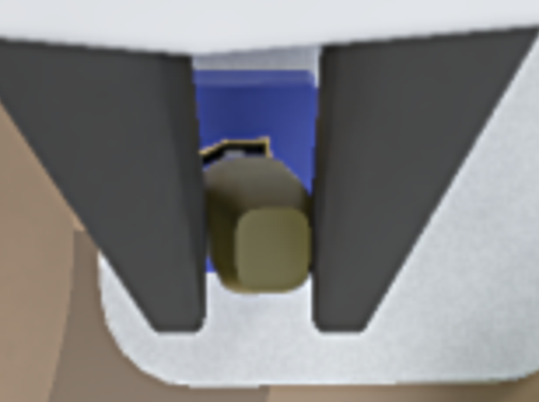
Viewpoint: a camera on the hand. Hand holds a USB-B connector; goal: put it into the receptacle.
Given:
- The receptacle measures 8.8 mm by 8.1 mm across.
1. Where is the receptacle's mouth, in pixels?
(235, 181)

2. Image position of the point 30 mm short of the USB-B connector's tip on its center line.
(271, 247)

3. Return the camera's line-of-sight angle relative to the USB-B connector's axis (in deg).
12 deg

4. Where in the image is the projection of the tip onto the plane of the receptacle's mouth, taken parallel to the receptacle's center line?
(235, 182)

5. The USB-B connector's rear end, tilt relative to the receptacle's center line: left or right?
Right

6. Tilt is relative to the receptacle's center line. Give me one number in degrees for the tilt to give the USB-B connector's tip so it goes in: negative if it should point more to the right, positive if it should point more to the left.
-9°

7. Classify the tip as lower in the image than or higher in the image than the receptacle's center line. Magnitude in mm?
0 mm

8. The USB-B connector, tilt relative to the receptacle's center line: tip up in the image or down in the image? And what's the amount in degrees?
0 deg
